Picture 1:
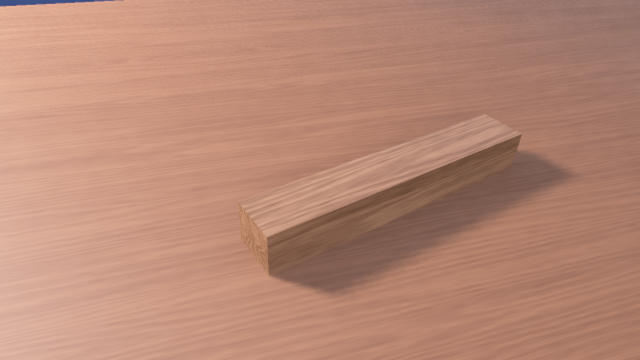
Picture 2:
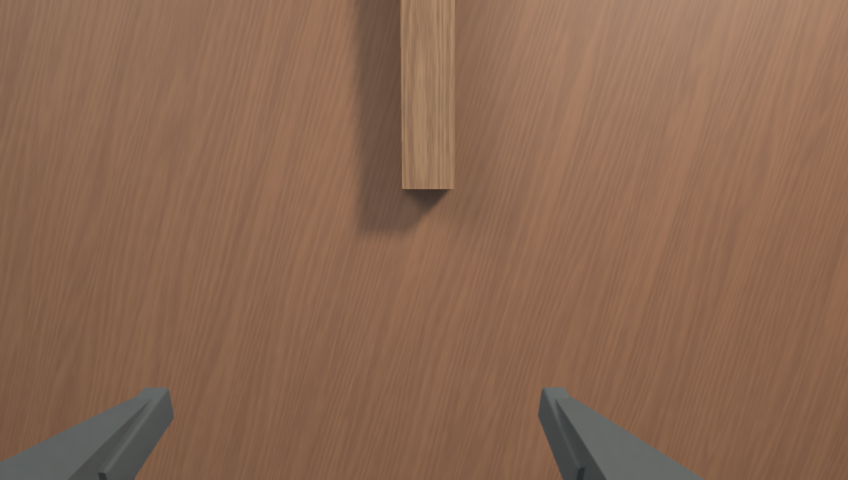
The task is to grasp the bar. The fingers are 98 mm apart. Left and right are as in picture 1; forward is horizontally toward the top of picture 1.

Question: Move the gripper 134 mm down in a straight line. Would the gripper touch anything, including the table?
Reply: No
